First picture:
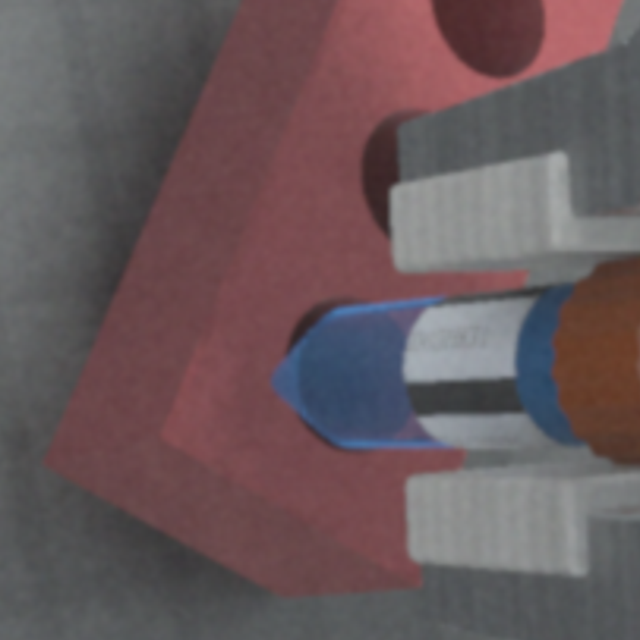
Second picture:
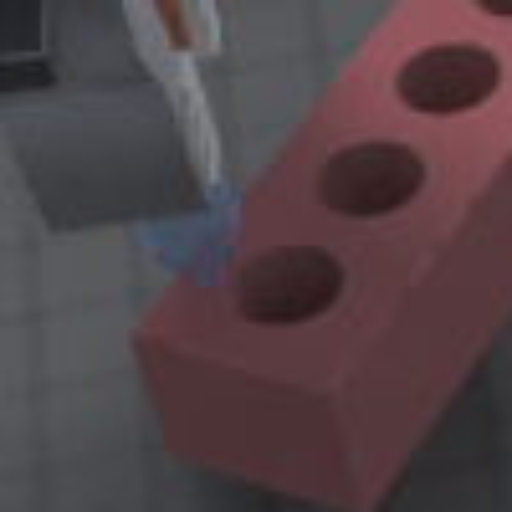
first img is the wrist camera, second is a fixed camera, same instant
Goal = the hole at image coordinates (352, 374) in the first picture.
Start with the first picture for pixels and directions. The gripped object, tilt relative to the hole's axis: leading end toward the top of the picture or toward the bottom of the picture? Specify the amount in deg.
6° up
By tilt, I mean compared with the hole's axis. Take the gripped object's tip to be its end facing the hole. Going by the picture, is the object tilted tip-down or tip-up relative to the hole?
tip-up
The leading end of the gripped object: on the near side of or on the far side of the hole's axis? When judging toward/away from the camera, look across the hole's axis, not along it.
Near side
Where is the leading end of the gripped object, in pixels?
(285, 381)
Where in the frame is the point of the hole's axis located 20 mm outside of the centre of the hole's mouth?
(466, 346)
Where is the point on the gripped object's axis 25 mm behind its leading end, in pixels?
(432, 372)
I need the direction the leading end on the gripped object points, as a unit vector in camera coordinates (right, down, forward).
[-0.53, 0.01, 0.85]
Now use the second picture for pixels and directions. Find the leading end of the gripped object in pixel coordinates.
(210, 282)
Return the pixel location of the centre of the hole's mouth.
(287, 284)
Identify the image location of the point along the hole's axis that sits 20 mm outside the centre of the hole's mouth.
(259, 190)
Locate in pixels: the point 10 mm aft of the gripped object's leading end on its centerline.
(195, 241)
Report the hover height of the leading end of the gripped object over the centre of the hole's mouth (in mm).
3.3
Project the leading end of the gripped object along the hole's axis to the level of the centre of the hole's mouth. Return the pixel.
(215, 297)
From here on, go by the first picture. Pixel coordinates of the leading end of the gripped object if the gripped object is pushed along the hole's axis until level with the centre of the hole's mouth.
(268, 385)
